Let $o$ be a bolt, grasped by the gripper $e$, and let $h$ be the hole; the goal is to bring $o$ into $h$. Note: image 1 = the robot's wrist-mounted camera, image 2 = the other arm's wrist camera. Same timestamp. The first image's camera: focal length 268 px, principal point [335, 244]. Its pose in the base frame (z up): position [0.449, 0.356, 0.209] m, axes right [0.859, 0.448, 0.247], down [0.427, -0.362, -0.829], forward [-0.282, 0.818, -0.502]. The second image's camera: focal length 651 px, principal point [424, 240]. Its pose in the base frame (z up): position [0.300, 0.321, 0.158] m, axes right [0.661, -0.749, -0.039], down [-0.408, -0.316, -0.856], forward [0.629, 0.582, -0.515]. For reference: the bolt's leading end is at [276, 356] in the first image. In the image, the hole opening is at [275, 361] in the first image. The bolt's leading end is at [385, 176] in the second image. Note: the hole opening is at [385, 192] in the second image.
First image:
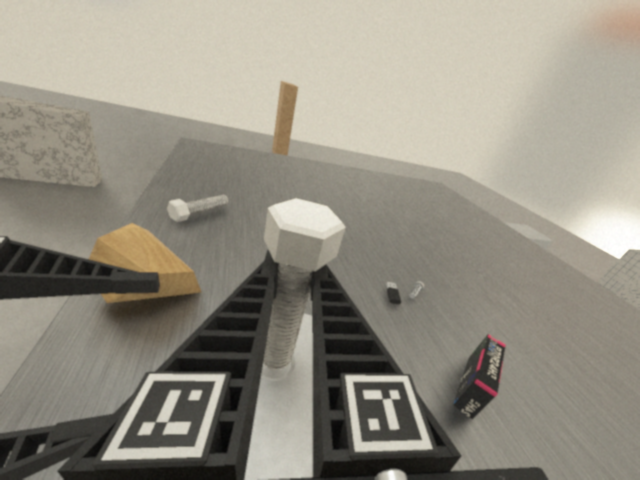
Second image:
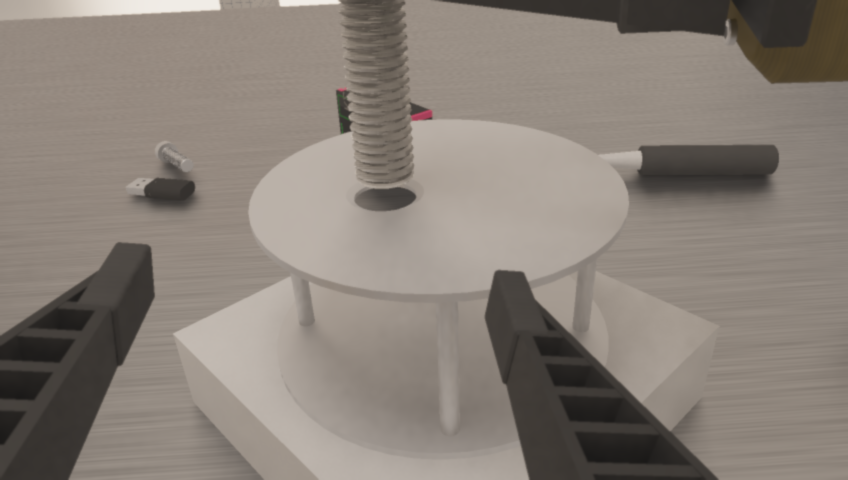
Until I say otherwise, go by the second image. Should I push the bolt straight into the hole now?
Yes. It's lined up and straight, so slide it straight in.
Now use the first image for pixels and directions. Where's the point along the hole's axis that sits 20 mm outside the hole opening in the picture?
[281, 336]
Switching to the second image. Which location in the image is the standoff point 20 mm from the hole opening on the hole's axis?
[379, 121]
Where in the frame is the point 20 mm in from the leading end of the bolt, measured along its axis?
[379, 103]
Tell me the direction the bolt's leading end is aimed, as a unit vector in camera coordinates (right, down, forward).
[0.04, 0.86, 0.51]
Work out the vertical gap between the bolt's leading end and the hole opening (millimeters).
4.8
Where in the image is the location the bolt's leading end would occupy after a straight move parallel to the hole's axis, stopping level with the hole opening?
[386, 192]
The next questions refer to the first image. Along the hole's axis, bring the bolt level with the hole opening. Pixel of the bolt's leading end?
[275, 362]
